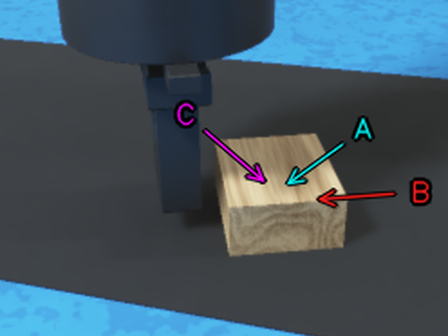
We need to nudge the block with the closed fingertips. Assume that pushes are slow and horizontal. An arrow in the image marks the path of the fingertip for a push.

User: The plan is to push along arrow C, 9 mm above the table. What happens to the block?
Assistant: It slides along with almost no turn.
